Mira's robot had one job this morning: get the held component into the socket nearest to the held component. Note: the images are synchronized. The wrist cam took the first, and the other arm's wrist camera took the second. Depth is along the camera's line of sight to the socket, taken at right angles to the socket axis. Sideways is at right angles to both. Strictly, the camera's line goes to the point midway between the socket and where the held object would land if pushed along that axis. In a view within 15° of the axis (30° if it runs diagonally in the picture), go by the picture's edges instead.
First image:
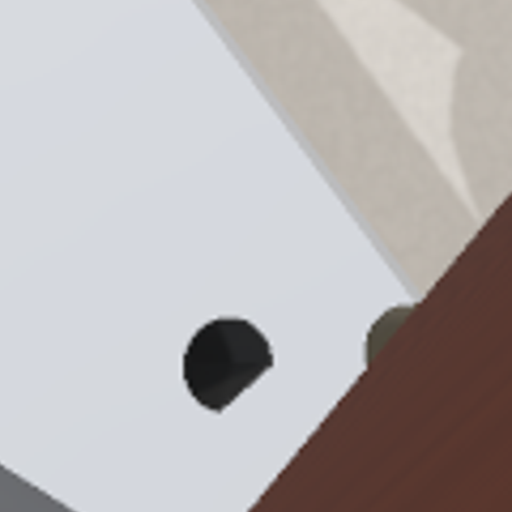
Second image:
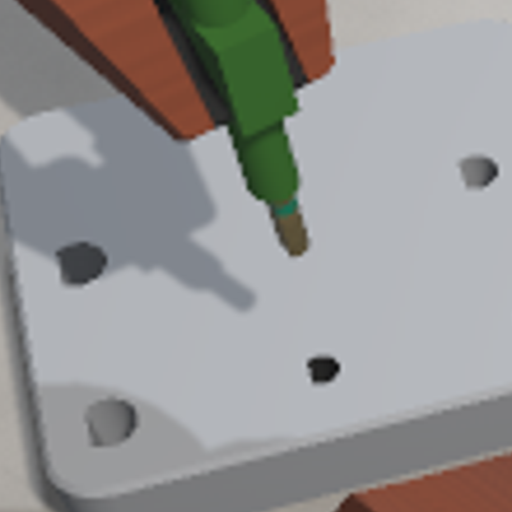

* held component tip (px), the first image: (405, 351)
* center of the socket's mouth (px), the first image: (228, 365)
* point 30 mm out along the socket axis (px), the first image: (483, 372)
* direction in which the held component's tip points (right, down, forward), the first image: [-0.49, 0.13, 0.86]
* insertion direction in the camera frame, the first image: [-0.49, 0.13, 0.86]
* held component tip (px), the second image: (293, 245)
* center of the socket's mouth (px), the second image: (321, 369)
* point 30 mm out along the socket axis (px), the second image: (273, 222)
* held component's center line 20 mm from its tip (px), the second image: (257, 131)
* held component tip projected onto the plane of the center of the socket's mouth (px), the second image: (331, 364)
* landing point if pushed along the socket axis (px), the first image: (206, 348)
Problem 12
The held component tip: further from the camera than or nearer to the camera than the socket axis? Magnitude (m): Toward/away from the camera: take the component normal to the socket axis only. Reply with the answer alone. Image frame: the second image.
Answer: 0.0003 m further
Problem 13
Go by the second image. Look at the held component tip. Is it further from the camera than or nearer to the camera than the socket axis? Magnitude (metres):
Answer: 0.0003 m further
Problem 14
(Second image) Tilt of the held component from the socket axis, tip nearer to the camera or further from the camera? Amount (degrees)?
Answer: 0°
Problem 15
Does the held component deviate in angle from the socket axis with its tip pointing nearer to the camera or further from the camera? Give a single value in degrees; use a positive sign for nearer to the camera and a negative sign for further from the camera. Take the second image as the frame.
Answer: 0
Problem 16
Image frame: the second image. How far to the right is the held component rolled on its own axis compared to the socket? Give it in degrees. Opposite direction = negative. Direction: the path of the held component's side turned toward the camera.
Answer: 18
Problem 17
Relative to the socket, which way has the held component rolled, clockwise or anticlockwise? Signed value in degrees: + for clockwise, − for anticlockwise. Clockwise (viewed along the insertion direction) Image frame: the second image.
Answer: -18
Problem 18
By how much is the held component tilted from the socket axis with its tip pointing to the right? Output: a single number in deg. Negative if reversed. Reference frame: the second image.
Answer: 0
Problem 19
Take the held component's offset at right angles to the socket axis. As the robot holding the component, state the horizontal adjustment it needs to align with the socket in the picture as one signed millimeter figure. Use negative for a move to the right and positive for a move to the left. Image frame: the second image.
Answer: +1.5 mm
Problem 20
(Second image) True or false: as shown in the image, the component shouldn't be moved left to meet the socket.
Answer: False
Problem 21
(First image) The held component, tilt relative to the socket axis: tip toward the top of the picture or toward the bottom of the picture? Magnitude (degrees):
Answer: Hard to tell from this view: somewhere between 16° up and 19° down. A closer look or another angle would help.
